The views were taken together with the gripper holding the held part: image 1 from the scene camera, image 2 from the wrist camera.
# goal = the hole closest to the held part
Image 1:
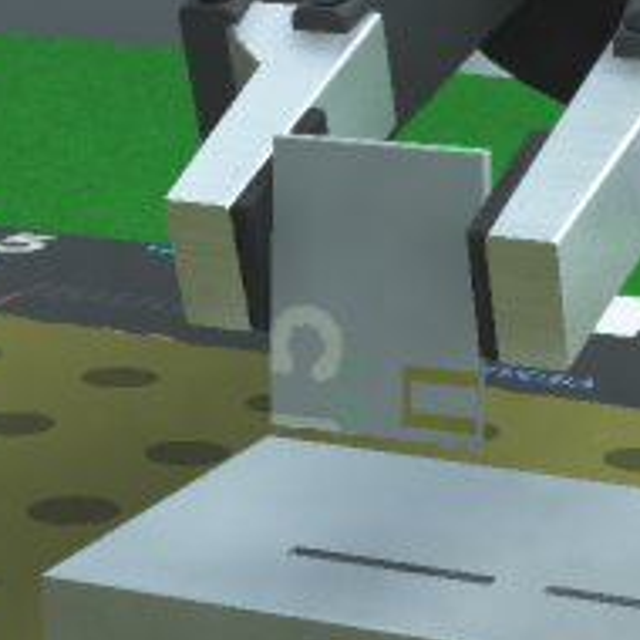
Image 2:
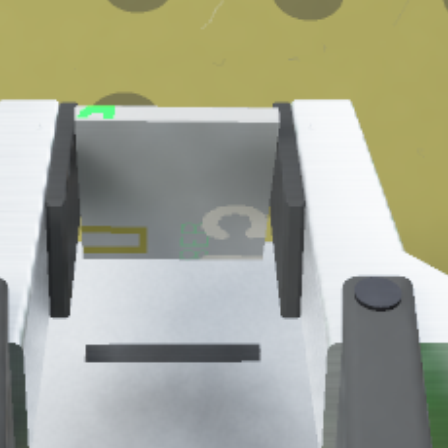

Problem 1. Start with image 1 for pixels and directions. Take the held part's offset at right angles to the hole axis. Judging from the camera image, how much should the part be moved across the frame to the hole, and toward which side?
2.1 mm toward the right
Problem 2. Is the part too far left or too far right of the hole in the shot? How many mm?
Left, 2.1 mm
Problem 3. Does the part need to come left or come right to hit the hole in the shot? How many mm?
Right, 2.1 mm
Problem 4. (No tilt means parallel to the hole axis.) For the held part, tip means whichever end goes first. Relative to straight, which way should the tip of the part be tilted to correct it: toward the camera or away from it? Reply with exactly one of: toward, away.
away
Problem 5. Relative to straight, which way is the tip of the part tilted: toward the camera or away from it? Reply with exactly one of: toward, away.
toward
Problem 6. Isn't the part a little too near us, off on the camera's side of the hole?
Yes
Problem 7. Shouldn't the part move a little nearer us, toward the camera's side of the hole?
No
